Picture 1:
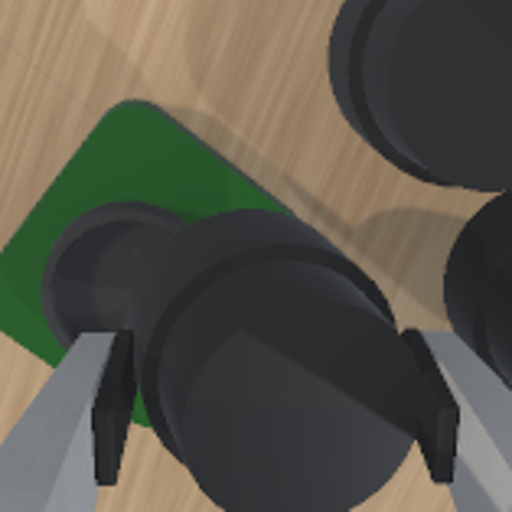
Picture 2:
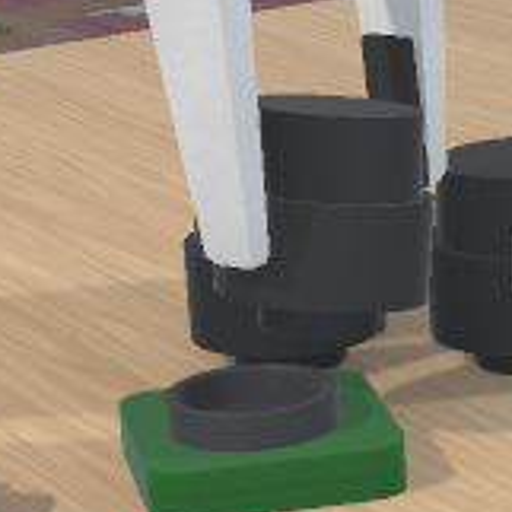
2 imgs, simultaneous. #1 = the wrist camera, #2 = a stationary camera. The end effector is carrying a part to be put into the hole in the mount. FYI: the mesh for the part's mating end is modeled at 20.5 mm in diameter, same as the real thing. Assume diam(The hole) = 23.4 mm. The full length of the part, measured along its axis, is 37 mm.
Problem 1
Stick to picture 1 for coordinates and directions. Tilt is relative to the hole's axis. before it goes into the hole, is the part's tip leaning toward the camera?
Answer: yes
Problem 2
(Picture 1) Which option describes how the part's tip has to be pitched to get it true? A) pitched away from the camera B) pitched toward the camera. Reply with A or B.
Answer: A
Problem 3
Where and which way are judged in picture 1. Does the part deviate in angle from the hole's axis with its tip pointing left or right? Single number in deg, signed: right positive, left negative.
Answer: -9
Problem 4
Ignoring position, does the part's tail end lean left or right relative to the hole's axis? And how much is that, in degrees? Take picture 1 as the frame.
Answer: right, 9°
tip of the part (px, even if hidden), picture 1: [233, 309]
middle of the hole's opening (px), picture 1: [127, 295]
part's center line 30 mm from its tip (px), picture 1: [290, 396]
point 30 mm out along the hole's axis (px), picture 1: [119, 372]
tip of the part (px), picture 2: [319, 330]
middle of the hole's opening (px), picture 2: [251, 389]
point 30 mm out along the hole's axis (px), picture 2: [238, 207]
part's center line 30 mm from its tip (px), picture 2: [329, 147]
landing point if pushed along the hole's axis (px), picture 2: [321, 362]
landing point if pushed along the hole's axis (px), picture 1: [231, 297]
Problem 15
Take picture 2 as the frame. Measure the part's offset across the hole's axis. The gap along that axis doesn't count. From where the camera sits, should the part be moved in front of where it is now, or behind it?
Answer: in front
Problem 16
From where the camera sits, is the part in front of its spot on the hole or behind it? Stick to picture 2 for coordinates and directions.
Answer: behind
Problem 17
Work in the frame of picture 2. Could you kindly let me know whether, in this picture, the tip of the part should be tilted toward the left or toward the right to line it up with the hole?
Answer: The tip should be tilted toward the right.
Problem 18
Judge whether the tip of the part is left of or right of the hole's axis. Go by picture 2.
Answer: right
